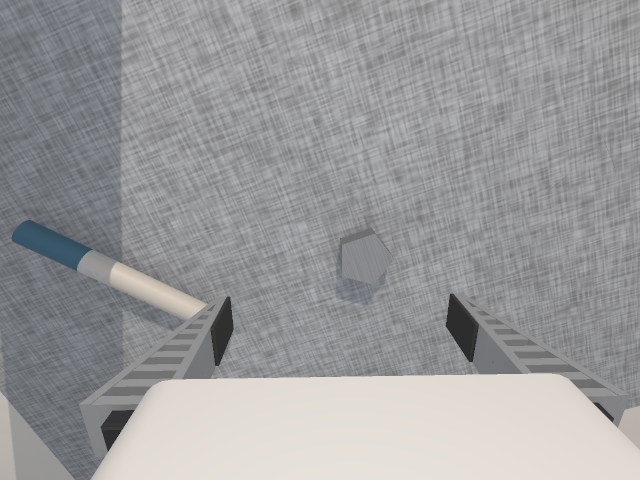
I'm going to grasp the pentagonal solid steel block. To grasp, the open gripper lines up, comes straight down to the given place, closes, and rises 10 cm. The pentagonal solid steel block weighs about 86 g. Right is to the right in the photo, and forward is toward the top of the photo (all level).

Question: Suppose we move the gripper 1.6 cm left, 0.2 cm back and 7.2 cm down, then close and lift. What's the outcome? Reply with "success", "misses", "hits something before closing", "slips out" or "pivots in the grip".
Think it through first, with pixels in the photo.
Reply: Open fingertips: [234, 256] and [380, 254]
Their height above the table: 0.9 cm
Way in: a finger hits the pentagonal solid steel block at [383, 245].
Answer: hits something before closing
